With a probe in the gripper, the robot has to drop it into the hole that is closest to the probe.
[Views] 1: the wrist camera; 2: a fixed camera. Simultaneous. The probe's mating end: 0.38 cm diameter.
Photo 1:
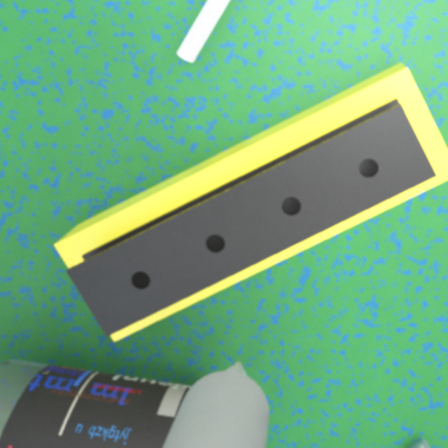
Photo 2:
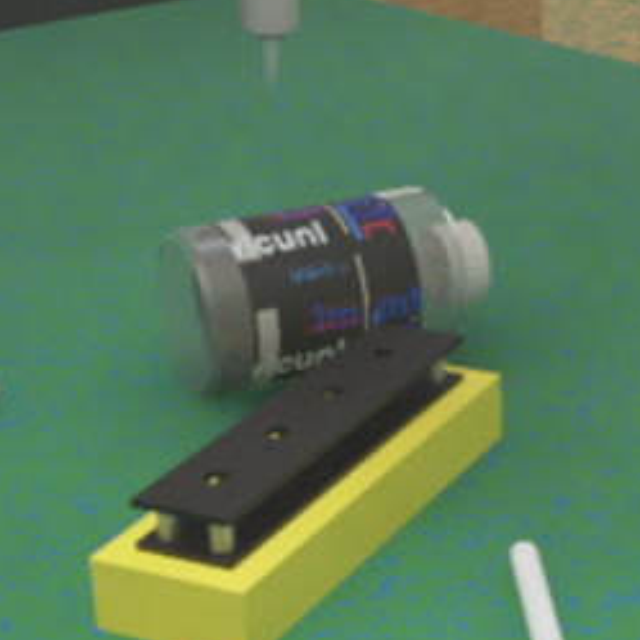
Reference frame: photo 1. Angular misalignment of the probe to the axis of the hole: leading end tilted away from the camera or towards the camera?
Away
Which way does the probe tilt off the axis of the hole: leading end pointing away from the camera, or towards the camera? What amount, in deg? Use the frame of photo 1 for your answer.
Away, 12 deg
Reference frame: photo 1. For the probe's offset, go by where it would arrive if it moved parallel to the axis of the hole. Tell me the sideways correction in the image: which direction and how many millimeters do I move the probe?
Right, 2.8 mm
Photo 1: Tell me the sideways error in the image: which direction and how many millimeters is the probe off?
Left, 2.8 mm
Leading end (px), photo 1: [238, 363]
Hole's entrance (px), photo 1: [291, 206]
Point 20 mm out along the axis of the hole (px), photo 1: [285, 232]
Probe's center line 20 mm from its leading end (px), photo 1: [220, 429]
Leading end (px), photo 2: [268, 98]
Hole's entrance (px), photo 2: [278, 431]
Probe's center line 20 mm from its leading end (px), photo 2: [268, 6]
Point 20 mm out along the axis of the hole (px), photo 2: [272, 349]
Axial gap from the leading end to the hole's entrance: 75.4 mm
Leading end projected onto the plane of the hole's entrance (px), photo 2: [289, 429]
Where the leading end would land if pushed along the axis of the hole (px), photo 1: [282, 204]
